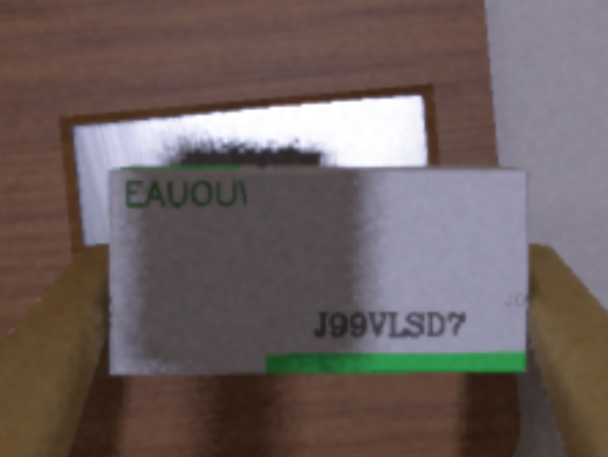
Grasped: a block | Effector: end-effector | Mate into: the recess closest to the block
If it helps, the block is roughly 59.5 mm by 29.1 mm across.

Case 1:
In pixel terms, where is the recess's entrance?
(256,206)
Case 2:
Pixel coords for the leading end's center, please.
(313,251)
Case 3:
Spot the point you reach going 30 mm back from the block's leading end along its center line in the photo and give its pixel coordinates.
(320,271)
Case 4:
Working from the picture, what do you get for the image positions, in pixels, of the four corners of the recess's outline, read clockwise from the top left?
(69,126), (424,94), (440,286), (88,319)
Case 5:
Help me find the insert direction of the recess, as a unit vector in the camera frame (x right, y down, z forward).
[-0.04, -0.04, 1.00]
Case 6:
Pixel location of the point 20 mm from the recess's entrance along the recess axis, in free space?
(254,213)
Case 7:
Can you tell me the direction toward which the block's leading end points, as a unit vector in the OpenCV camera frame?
[-0.04, -0.04, 1.00]
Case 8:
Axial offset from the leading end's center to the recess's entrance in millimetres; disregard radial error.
Unclear from nearly end-on: roughly 14 to 37 mm. A side view would settle it.
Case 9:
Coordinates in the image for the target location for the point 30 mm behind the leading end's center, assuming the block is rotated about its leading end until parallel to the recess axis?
(320,271)
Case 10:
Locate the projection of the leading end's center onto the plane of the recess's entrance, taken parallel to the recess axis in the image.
(308,239)
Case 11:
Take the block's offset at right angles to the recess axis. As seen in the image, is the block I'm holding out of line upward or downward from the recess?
downward
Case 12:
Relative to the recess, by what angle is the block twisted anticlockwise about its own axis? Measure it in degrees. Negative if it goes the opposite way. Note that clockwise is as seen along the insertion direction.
-5
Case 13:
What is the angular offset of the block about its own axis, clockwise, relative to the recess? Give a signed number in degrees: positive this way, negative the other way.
5
